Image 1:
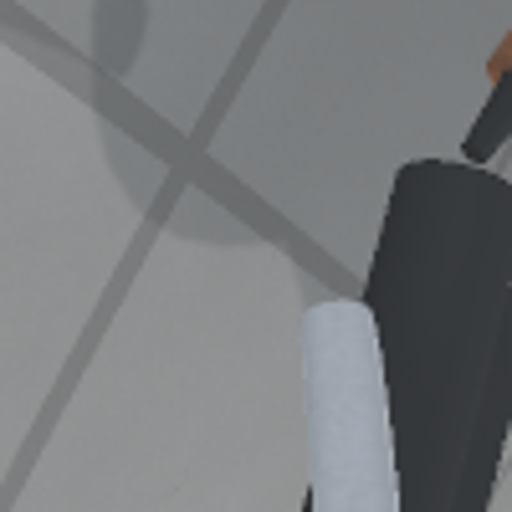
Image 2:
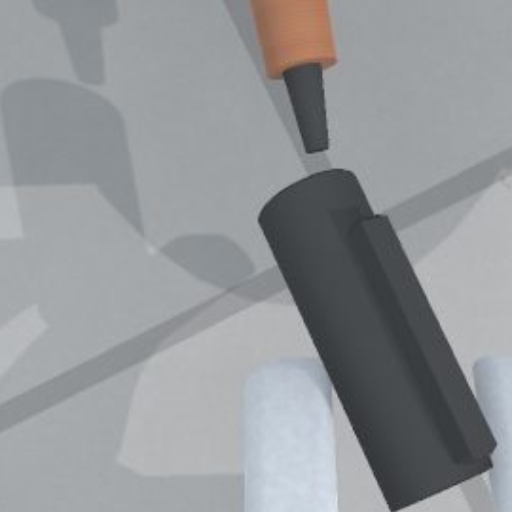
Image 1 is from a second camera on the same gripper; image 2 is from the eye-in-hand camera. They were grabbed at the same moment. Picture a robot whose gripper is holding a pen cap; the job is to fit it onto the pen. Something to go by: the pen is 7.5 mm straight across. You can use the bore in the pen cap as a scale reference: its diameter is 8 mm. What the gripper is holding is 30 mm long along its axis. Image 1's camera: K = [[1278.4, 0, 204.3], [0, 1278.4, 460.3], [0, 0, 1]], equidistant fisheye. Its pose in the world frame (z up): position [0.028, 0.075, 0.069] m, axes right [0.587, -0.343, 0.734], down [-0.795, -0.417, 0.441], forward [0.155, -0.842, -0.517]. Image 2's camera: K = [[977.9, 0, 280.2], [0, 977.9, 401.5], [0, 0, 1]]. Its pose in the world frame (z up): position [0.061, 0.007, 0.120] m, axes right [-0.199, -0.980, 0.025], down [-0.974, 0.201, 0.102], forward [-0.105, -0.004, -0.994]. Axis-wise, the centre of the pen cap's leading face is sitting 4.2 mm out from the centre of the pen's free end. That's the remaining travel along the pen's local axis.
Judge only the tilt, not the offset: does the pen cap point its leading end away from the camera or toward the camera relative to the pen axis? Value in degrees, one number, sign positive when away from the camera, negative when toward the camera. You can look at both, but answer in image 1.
-3
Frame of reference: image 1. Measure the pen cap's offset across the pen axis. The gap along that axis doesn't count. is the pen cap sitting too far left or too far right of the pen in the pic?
too far right
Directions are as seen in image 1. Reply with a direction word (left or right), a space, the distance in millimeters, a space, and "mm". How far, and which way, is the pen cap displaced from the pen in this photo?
right 0.8 mm
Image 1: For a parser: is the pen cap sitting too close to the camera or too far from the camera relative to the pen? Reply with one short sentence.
It is too close to the camera.
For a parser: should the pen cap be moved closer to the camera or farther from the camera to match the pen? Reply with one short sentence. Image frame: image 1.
It should be moved farther from the camera.
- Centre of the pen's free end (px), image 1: (473, 154)
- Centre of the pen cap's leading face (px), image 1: (463, 188)
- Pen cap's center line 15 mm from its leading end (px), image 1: (412, 382)
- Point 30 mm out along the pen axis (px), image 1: (244, 469)
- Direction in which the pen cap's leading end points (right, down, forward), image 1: [0.28, -0.95, 0.11]
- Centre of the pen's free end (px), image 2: (317, 150)
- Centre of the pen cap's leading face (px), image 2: (305, 197)
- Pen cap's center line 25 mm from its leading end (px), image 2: (420, 441)
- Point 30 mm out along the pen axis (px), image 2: (377, 457)
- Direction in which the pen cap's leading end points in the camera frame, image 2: [-0.40, -0.90, 0.17]
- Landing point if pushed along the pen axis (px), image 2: (296, 151)
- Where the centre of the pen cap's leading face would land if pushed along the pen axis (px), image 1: (492, 146)
